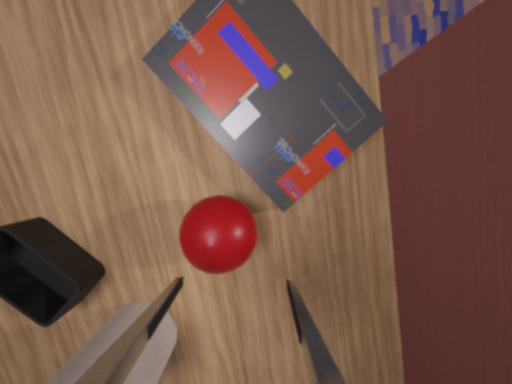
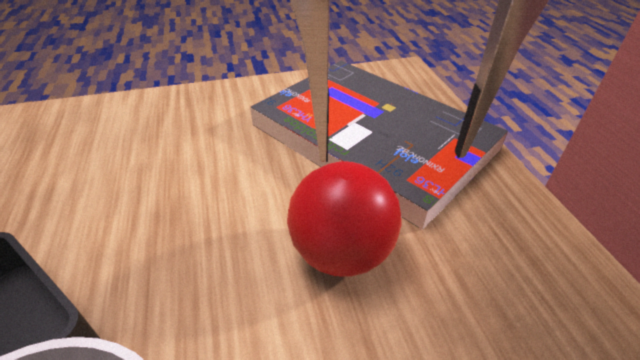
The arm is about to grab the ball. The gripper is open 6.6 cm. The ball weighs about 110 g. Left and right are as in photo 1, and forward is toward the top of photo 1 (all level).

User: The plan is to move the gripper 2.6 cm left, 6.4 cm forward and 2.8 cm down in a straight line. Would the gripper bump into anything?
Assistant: No
